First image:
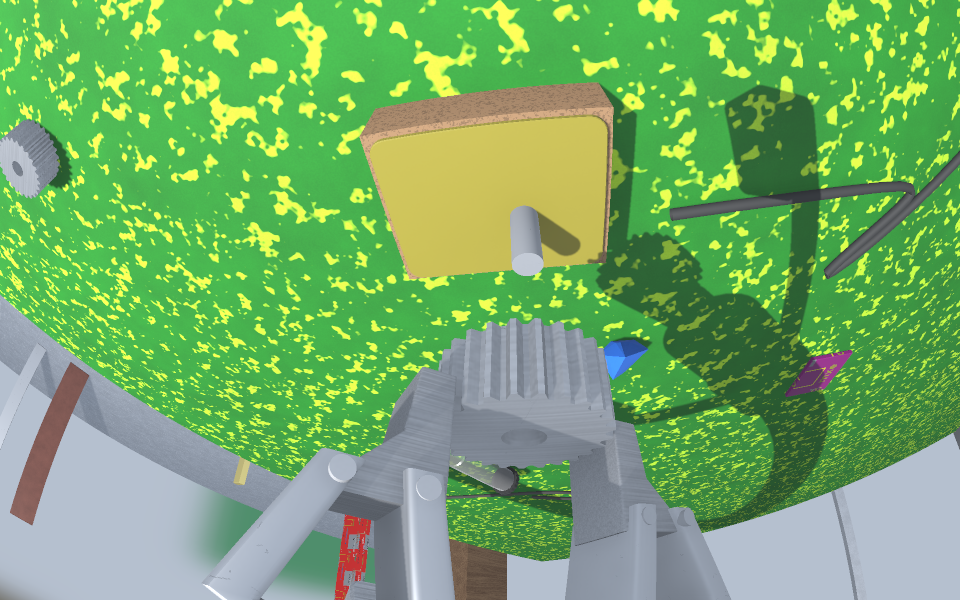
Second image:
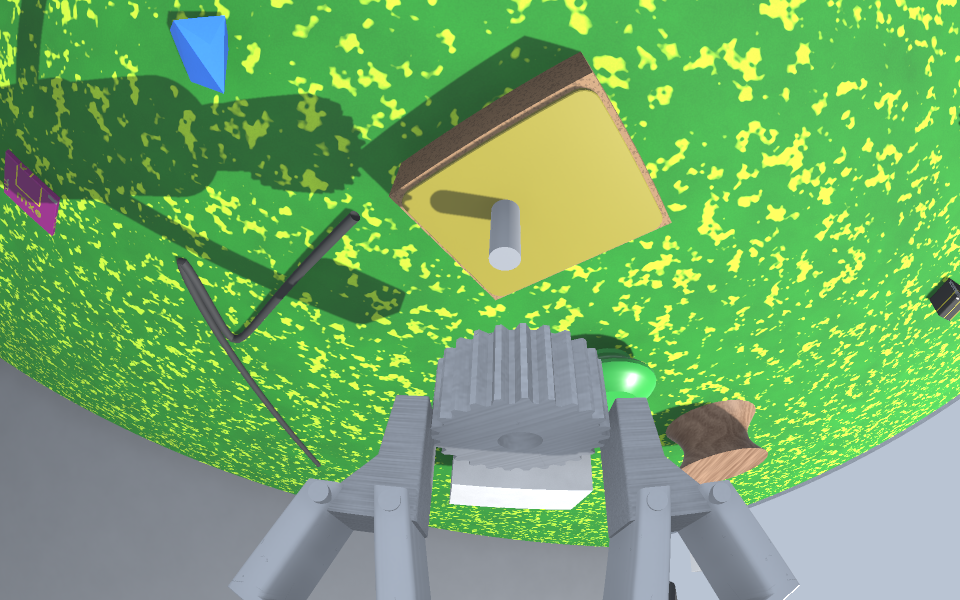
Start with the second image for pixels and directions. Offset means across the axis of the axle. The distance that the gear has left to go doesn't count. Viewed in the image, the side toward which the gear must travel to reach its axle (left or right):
Left
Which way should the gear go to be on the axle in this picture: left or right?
left
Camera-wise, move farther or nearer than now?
Nearer
